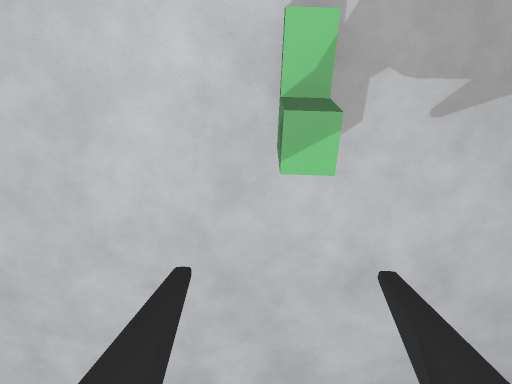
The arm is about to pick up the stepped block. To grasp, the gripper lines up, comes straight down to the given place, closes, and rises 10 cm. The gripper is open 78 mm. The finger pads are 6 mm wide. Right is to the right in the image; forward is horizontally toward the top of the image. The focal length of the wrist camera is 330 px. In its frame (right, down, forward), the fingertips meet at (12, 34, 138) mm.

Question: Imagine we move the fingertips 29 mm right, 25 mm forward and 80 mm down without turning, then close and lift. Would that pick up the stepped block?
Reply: Yes.

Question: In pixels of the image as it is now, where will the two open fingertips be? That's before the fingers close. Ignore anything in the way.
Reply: (262, 153) and (392, 154)

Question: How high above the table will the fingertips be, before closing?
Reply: 30 mm

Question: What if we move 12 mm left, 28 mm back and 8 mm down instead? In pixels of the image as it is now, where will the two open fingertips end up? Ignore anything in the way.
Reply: (174, 306) and (337, 309)

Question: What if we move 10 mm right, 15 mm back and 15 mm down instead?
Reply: (220, 275) and (383, 279)
